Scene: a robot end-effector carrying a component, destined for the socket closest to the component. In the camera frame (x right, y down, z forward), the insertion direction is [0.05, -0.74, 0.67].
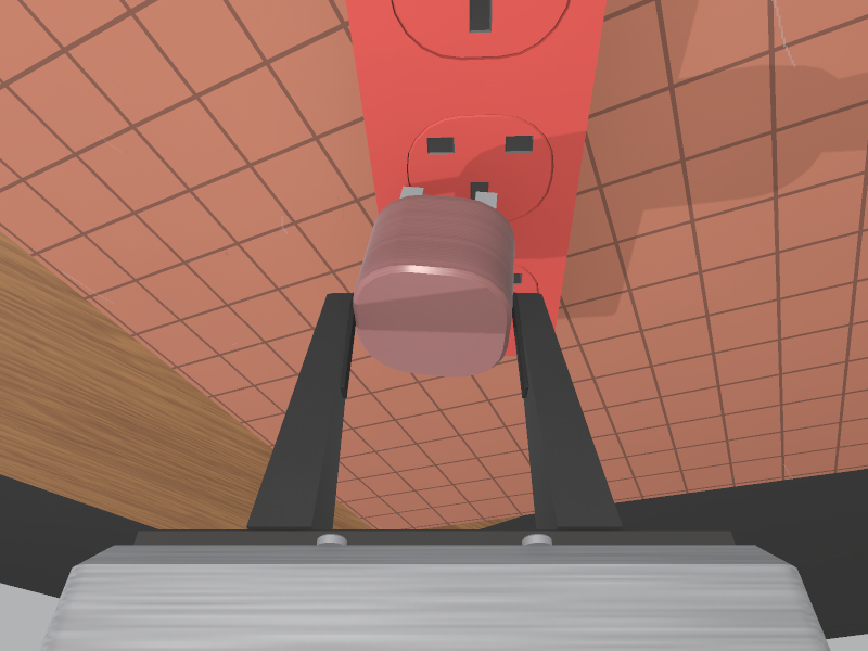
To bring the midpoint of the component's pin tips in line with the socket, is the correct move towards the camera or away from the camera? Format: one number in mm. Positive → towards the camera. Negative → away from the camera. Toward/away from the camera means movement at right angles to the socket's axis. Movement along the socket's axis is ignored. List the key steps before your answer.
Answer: Tip at (449, 219), socket at (479, 174)
Gap along the axis ≈ 1.1 mm
Pushed straight in, it lands at (449, 217)
Its miss has a component of 43.2 px away from the camera
Scale that way ≈ 2.72 px/mm
Offset = 43.2 / 2.72 = 15.9 mm
Answer: 15.9

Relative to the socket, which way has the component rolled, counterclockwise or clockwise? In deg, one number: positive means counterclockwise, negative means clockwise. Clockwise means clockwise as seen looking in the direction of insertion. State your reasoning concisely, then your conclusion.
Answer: Across its tip, its midline runs from (404, 215) to (494, 222)
Matched to the socket, that would run from (404, 217) to (494, 220)
So it's rolled about 3° clockwise
Answer: -3

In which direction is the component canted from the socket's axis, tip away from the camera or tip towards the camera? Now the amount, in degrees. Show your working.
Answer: If it were straight, the component would be seen about 38° from end-on
It's seen about 39° from end-on
Its rear end leans 39 - 38 = 1° away from the camera, so its tip points towards the camera
Answer: 1 degree towards

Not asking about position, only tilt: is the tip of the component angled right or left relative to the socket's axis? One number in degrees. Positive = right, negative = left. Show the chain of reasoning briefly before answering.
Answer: Tip at (449, 219)
30 mm back along its center line: (438, 286)
If it were straight, that would be at (446, 286)
The difference has a component of 7.8 px left
At about 3.58 px/mm, that's 7.8 / 3.58 = 2.2 mm
Its rear end leans asin(2.2 / 30) = 4° that way, so its tip points right
Answer: 4
